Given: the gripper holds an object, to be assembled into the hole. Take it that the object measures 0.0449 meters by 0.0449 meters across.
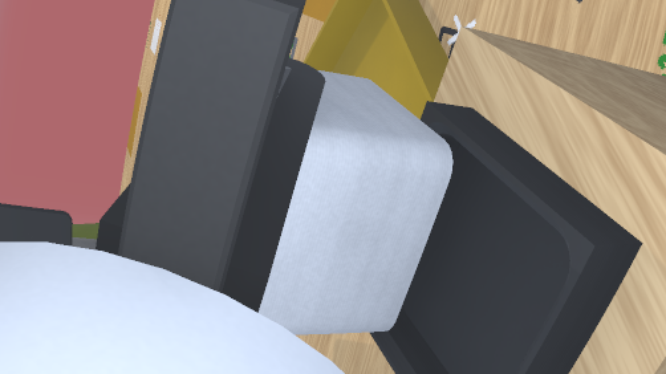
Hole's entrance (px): (445, 283)
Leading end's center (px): (373, 199)
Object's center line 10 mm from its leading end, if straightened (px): (333, 196)
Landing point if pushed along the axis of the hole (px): (374, 199)
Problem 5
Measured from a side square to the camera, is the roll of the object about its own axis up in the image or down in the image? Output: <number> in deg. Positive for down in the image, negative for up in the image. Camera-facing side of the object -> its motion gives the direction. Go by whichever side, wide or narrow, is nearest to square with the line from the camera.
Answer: 27
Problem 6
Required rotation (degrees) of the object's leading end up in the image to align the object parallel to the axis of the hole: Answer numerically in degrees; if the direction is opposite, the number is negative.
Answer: 0
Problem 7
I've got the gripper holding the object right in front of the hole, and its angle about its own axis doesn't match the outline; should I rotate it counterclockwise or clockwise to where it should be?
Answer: Rotate it 3° clockwise.
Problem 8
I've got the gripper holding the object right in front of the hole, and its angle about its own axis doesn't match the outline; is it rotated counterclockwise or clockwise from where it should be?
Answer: It's rotated 3° counterclockwise from where it should be.
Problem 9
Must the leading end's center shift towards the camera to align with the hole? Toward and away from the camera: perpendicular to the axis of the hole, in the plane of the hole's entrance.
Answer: Yes
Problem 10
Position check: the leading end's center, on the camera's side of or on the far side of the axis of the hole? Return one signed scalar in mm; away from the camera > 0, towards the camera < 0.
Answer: 26.7
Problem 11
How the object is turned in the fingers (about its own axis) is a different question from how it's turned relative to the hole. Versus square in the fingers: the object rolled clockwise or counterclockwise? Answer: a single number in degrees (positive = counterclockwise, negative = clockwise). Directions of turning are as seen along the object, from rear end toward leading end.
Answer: 3
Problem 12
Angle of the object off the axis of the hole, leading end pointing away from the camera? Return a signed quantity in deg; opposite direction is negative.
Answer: 0
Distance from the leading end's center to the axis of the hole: 31.6 mm
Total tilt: 0°
